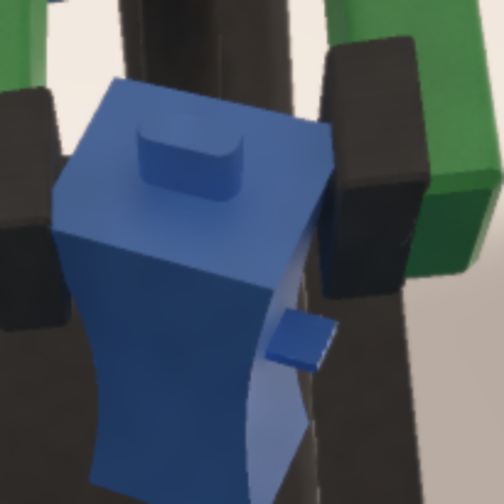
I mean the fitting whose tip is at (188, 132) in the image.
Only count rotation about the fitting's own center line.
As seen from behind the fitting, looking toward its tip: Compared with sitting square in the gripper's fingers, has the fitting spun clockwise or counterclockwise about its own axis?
counterclockwise
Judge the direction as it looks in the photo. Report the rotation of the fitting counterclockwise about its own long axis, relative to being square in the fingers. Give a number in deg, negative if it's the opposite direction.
-25.2
